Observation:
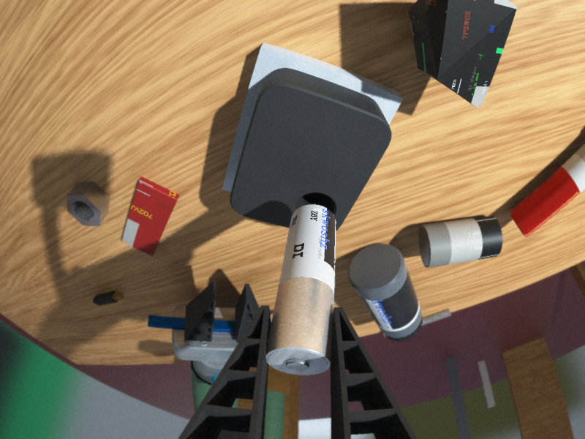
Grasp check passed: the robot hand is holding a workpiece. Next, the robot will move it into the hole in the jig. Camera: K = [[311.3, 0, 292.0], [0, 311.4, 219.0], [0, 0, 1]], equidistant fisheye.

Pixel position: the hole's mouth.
[314, 209]
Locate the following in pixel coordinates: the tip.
[313, 222]
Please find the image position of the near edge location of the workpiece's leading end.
[312, 203]
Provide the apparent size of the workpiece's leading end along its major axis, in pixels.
45
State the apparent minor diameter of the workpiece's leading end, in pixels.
34
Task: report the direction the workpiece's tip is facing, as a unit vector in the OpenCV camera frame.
[0.12, -0.63, 0.77]
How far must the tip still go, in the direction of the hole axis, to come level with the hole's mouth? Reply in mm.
23.1 mm
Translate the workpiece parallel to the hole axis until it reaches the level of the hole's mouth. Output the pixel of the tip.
[312, 191]
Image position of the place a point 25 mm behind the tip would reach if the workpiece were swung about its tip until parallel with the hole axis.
[314, 263]
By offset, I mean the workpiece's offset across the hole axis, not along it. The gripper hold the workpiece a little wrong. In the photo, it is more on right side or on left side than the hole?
Left side
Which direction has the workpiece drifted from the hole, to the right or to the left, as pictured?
It has drifted to the left.
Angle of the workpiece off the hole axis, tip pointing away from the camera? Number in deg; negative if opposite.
4
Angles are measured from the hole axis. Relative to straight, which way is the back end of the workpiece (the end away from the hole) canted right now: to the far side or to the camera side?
Camera side
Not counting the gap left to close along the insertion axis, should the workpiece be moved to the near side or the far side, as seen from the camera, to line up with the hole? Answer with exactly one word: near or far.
far
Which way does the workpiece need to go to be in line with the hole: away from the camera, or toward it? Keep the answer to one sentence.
It needs to go away from the camera.
